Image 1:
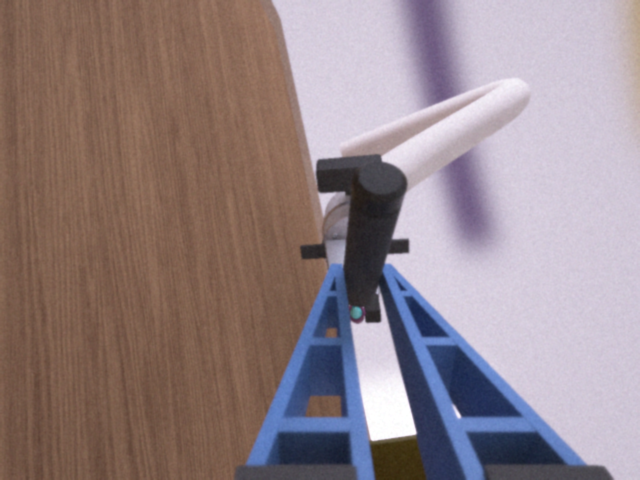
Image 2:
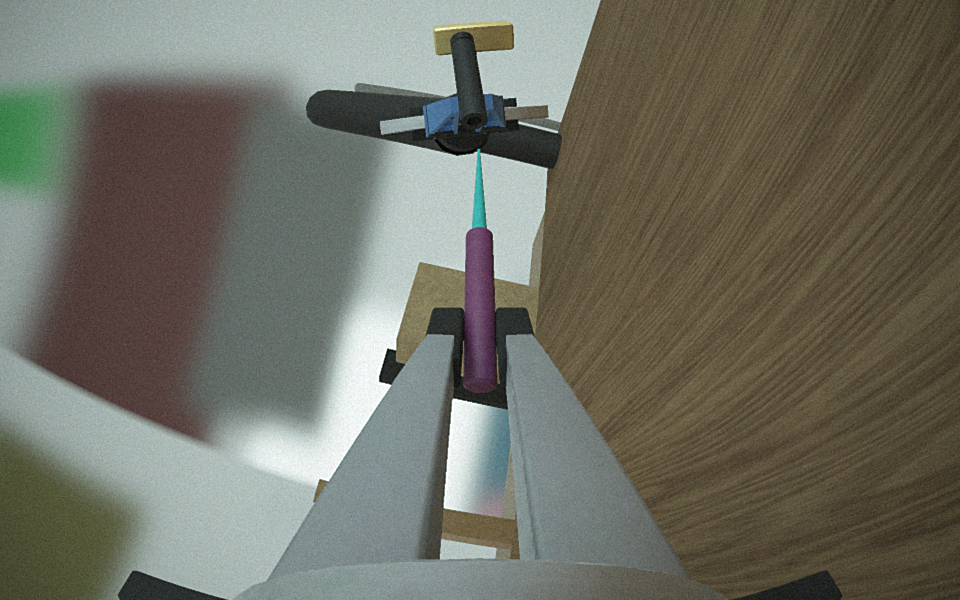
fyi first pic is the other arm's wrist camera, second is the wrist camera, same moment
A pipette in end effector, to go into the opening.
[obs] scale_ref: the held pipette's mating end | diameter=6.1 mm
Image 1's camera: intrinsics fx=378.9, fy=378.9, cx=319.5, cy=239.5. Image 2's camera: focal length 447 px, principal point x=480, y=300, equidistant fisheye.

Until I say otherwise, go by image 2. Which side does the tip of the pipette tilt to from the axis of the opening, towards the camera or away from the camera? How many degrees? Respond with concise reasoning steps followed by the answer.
If it were straight, the pipette would be seen about 56° from end-on
It's seen about 36° from end-on
Its tail end leans 56 - 36 = 20° towards the camera, so its tip points away from the camera
Answer: Away, 20 degrees

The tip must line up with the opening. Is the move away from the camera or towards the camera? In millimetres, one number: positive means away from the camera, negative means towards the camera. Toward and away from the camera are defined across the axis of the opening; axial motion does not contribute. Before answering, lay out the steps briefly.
Image 2: tip at x=478, y=149, opening at x=474, y=121
Image 1: tip at x=354, y=307, opening at x=358, y=291
Let g be the gap along the axis, d the offset away from image 2's camera, and s the offset to the right in image 2
s ≈ 0.2 mm
In image 2 it looks 13.6 mm out along the axis: 0.79 g + 0.62 d = 13.6
In image 1 it looks 6.9 mm out along the axis: 0.43 g + 0.89 d + 0.14 s = 6.9
Solving: g = 18.0 mm, d = -1.0 mm
Answer: +1.0

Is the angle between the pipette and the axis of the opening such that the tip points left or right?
Right
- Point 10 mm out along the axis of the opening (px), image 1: x=356, y=301
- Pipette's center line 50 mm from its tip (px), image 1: x=355, y=312
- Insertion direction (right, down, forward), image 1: [0.00, -0.54, -0.84]
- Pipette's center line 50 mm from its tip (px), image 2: x=479, y=227
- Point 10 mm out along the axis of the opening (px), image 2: x=476, y=137
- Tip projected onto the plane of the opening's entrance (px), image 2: x=474, y=119
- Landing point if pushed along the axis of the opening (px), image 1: x=357, y=288

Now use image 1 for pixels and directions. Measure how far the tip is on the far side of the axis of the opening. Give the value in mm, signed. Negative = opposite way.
+1.2
